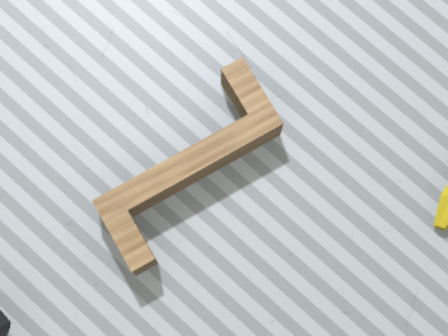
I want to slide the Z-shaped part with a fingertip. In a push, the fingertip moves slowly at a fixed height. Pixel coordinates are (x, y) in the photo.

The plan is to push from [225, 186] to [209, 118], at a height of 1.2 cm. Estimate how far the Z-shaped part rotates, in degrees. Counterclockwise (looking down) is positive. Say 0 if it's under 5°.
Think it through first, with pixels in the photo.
In the photo, it goes mostly up.
The center of mass is at [189, 166].
The push's line passes right of the center of mass.
Pushing up, right of the center of mass, turns it counterclockwise.
Answer: 22
